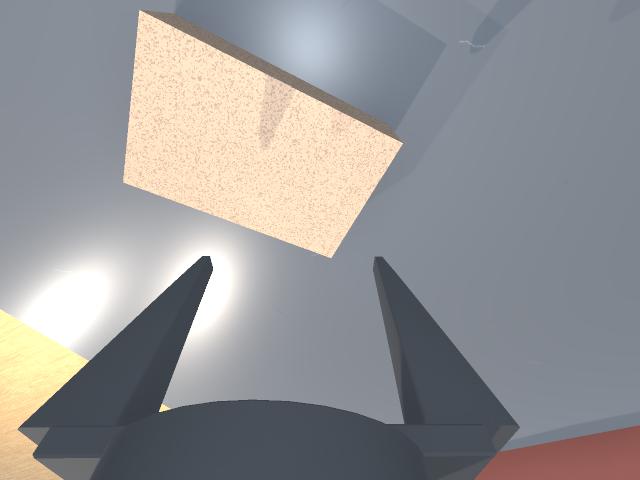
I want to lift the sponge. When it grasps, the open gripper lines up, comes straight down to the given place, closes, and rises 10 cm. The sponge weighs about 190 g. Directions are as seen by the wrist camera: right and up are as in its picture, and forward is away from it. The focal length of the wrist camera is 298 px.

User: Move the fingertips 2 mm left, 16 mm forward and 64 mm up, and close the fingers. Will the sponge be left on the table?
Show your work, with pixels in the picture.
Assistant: Open fingertips: (220, 124) and (364, 125)
Their height above the table: 15 mm
Way in: a finger hits the sponge at (204, 125).
Answer: Yes.
